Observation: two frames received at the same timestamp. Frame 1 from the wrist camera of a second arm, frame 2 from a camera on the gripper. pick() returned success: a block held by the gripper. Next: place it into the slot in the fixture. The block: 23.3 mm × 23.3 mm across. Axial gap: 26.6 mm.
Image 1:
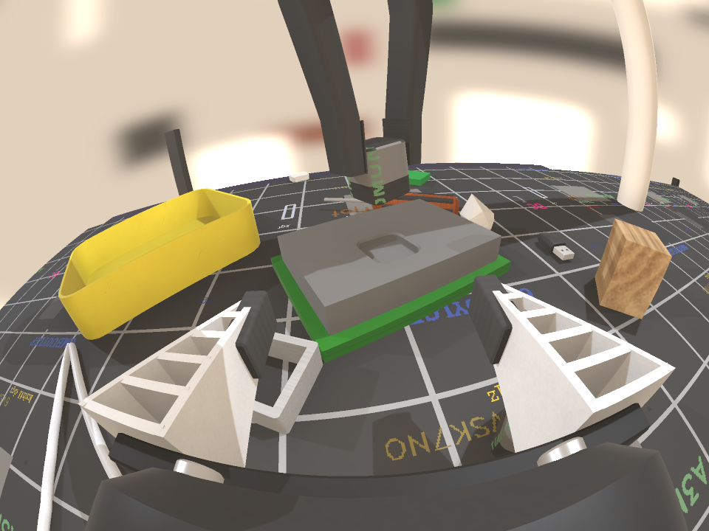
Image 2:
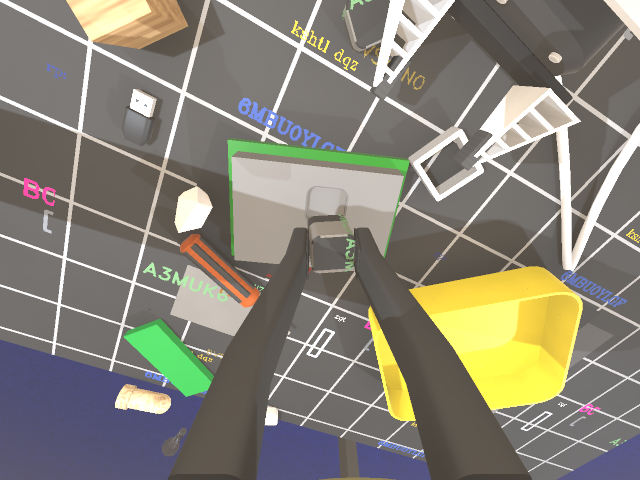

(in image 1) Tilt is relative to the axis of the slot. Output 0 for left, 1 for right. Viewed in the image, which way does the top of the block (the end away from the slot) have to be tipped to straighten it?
1
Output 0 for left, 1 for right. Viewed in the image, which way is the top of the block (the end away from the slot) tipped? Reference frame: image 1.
0
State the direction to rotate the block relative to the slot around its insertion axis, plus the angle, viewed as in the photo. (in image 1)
clockwise, 7°
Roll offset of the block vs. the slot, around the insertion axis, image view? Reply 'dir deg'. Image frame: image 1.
ccw 7
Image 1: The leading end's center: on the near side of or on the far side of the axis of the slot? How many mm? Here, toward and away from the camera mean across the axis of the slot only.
Far side, 4.2 mm
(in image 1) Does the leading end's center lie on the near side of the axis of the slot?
No
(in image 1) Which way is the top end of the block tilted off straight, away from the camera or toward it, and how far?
Toward the camera, 4 degrees
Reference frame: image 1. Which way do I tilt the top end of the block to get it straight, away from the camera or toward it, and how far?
Away from the camera, 4 degrees
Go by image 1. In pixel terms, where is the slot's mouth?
(388, 245)
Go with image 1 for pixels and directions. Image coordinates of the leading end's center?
(380, 193)
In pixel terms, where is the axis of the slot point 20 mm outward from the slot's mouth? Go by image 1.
(387, 209)
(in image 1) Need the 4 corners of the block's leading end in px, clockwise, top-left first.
(350, 196), (383, 183), (411, 191), (377, 206)
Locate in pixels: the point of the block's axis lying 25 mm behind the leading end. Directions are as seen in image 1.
(372, 144)
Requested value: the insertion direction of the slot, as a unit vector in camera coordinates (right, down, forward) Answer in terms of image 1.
[0.07, 0.85, 0.53]
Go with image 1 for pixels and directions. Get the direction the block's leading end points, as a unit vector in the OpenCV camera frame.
[0.18, 0.80, 0.57]
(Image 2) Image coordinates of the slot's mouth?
(326, 207)
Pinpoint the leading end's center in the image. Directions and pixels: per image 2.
(326, 232)
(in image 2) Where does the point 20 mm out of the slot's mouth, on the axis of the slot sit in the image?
(326, 219)
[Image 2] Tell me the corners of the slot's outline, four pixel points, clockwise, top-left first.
(308, 186), (348, 190), (342, 226), (305, 222)
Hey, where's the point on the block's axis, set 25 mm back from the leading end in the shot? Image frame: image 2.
(333, 254)
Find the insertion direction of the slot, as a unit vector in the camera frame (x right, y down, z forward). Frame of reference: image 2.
[0.00, -0.48, 0.88]
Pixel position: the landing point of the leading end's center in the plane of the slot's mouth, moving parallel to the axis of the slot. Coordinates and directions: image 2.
(325, 214)
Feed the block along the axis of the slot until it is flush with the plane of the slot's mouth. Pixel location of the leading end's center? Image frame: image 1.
(382, 242)
